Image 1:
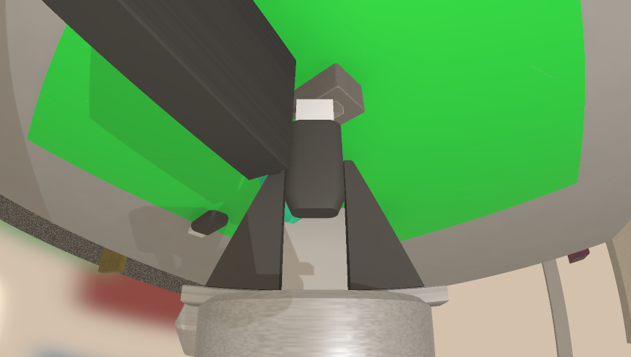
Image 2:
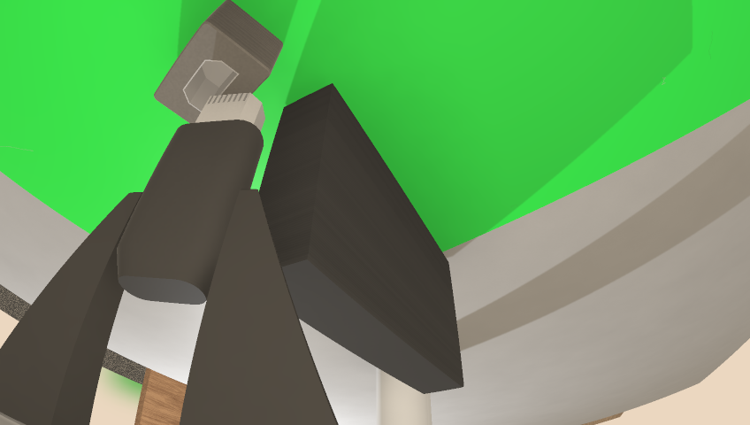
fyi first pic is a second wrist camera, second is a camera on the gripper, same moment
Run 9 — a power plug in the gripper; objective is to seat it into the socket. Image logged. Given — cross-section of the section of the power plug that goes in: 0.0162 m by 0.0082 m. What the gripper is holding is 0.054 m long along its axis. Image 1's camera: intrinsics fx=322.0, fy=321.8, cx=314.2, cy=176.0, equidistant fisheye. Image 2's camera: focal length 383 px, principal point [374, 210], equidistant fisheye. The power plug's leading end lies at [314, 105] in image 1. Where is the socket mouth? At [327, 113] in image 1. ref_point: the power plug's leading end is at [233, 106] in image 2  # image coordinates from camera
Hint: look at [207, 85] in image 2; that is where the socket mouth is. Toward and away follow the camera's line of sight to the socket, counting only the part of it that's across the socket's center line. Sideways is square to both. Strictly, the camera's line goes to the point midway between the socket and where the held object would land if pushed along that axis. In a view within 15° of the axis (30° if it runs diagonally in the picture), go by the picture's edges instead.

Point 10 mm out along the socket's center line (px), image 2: [193, 106]
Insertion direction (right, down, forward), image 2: [-0.01, -0.75, 0.66]

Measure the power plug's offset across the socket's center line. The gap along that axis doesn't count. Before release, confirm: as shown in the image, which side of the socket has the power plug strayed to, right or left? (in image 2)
Right

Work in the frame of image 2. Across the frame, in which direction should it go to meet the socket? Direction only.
left
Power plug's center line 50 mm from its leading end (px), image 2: [167, 269]
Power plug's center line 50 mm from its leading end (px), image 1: [314, 202]

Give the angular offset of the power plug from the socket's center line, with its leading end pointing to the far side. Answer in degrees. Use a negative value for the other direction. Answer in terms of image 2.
0

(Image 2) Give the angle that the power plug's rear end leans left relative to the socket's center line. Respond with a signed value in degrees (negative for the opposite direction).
0
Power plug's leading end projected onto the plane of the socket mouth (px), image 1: [314, 103]

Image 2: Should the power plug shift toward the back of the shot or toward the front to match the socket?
Toward the front

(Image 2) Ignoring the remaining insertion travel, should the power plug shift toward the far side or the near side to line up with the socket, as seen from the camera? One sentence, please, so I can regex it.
It should shift toward the near side.

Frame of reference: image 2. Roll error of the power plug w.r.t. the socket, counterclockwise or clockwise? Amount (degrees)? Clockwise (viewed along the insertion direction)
Clockwise, 42°

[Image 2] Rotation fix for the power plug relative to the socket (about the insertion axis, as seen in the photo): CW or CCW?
CCW
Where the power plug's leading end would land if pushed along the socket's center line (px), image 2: [234, 104]
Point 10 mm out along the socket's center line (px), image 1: [328, 129]
